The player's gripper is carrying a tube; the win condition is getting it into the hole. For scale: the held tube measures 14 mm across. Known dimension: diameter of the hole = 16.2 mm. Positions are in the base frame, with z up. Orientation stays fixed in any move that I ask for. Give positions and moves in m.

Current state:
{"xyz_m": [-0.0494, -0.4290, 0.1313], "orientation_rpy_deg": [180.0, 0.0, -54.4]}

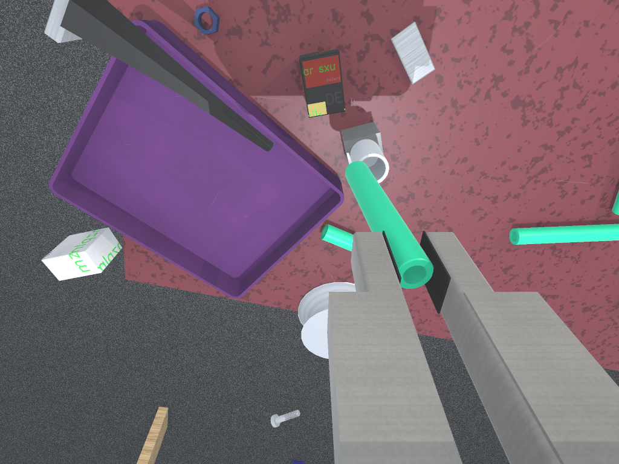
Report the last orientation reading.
[180.0, 0.0, -54.4]
